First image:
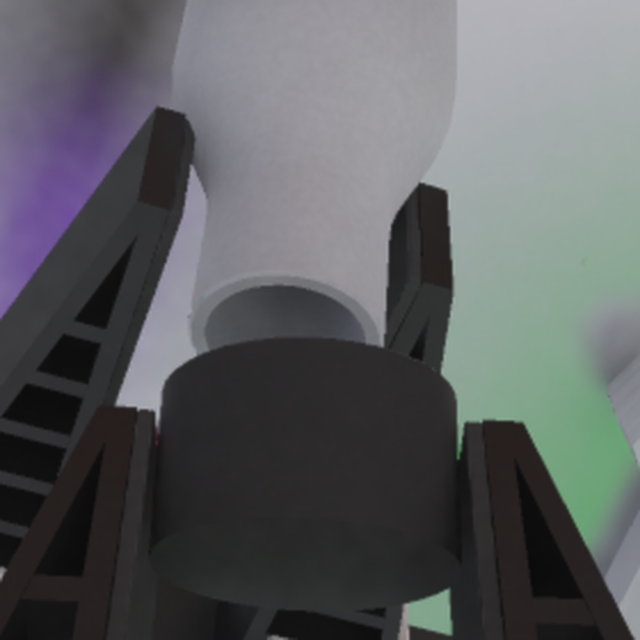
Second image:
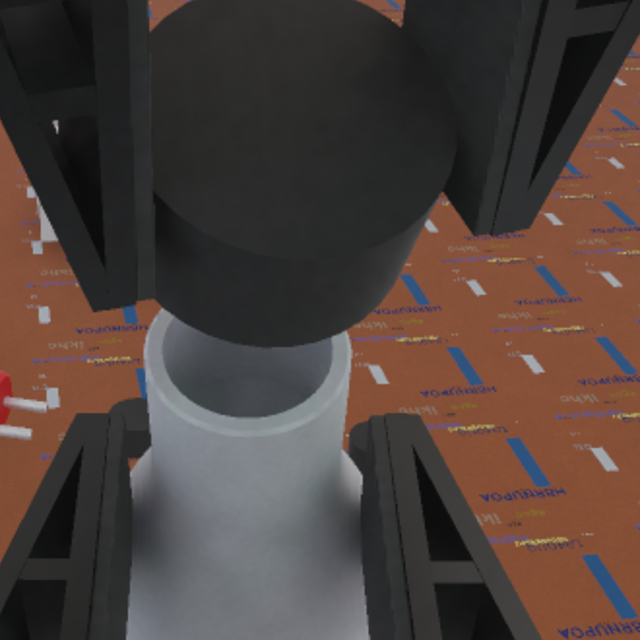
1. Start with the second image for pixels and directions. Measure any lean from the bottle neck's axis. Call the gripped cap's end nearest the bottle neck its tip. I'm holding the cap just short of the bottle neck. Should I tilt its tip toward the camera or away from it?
Toward the camera.
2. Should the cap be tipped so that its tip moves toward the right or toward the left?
Its tip should move toward the right.
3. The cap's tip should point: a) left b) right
b
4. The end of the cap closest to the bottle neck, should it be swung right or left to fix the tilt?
It should be swung right.
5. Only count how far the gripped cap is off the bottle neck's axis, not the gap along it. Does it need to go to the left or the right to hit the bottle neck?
left
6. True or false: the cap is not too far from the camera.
False
